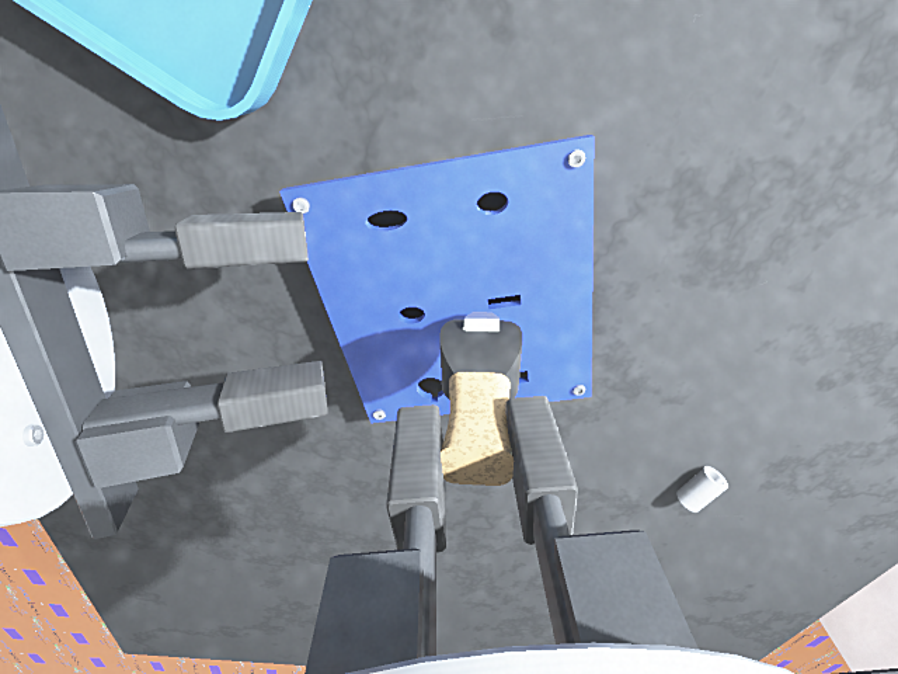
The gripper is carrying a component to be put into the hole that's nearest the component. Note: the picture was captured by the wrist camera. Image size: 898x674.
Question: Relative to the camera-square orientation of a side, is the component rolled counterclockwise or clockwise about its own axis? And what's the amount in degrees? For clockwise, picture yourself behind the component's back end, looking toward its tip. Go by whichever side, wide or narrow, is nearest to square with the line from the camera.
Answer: 1° counterclockwise

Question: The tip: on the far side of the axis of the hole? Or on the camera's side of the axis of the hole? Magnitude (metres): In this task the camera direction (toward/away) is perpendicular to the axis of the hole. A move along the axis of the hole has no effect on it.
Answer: 0.001 m to the far side

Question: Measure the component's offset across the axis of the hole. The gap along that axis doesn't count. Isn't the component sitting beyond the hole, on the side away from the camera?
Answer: Yes

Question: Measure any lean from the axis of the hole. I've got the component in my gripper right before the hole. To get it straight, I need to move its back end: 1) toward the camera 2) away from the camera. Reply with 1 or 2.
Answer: 2

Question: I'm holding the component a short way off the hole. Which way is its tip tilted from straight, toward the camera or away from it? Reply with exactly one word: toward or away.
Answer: away

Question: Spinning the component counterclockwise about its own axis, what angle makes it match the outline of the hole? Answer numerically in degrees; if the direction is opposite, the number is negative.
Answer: 9

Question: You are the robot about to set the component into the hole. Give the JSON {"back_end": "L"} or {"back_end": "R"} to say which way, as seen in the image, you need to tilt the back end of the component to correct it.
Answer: {"back_end": "R"}

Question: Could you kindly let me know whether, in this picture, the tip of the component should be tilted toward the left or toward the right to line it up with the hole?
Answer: The tip should be tilted toward the left.

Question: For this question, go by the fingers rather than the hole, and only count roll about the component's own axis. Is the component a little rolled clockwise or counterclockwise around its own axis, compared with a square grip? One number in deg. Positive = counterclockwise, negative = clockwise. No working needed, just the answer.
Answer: -3

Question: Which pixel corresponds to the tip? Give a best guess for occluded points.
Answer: [482, 314]

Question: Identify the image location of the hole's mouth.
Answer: [504, 302]

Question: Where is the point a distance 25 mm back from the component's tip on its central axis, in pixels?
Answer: [480, 353]

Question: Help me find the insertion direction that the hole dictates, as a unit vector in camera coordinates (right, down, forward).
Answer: [0.00, -0.55, 0.83]

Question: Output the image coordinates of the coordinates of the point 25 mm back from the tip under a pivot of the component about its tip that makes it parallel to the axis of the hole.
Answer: [486, 354]

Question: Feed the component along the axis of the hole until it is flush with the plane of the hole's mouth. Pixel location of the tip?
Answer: [481, 307]
